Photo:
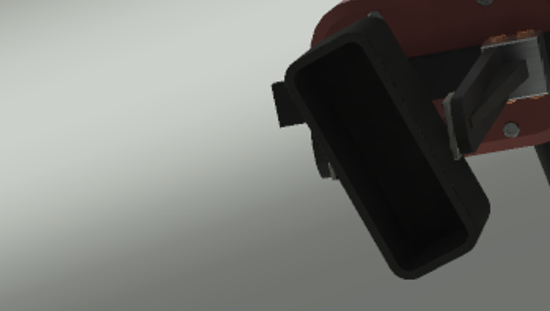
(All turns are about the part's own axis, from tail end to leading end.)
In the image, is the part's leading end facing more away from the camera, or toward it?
toward

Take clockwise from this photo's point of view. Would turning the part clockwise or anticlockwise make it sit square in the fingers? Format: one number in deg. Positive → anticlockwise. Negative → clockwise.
-18
